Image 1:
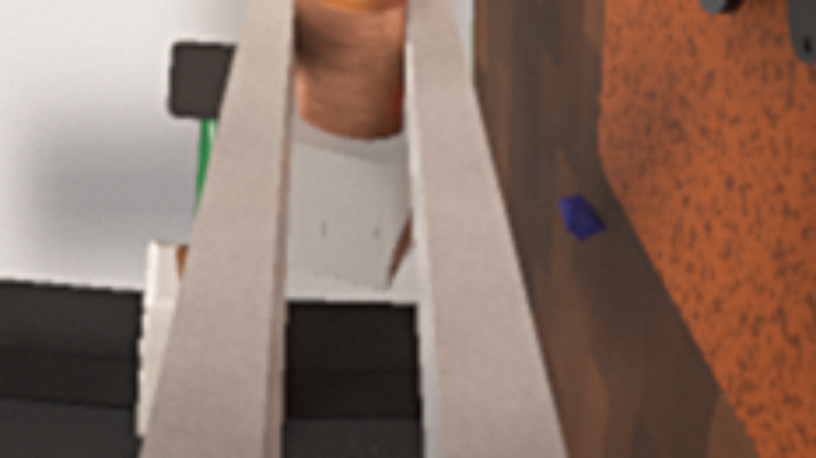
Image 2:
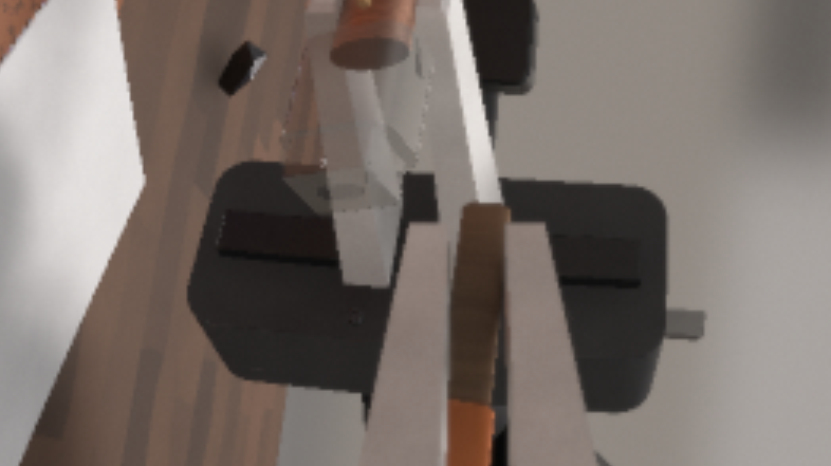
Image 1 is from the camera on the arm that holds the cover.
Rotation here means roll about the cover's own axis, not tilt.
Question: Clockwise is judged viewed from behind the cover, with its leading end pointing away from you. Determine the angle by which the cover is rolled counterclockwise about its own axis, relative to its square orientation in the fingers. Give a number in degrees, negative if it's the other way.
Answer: -20
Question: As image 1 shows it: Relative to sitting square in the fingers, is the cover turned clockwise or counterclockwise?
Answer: clockwise
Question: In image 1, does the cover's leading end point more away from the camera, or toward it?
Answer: away
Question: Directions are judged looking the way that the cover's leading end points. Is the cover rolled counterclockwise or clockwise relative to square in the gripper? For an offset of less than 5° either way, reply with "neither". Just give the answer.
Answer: clockwise
